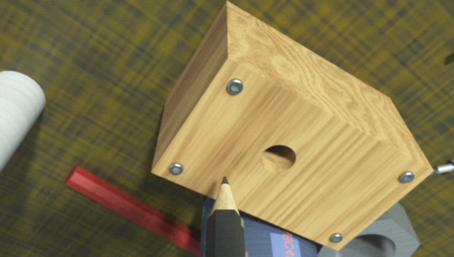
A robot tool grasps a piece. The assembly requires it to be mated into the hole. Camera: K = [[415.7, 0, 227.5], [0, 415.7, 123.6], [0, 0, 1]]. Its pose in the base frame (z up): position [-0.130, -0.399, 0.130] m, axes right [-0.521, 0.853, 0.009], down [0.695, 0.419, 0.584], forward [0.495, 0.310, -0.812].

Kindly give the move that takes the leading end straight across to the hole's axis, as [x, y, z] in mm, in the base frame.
[-8.3, 12.6, 0.0]
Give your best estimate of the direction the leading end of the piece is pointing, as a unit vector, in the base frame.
[0.00, 0.00, -1.00]
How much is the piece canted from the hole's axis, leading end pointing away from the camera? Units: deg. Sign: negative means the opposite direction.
0
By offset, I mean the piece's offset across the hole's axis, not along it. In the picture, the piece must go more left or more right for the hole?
More right
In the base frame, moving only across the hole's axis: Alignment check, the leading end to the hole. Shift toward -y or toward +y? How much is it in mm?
+y, 12.6 mm
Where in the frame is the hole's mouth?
(278, 158)
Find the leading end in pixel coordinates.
(224, 177)
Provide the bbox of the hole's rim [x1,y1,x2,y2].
[260, 144, 296, 172]
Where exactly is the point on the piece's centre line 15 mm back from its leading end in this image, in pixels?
(225, 220)
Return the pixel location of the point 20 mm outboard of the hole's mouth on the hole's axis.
(286, 212)
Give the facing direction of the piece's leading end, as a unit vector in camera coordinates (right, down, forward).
[-0.01, -0.58, 0.81]
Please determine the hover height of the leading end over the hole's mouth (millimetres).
7.0 mm
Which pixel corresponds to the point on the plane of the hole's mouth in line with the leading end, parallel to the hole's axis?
(224, 160)
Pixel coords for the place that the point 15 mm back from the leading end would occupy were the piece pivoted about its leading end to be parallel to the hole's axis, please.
(225, 220)
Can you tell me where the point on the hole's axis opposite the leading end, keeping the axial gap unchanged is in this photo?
(280, 175)
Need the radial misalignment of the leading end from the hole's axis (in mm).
15.1 mm
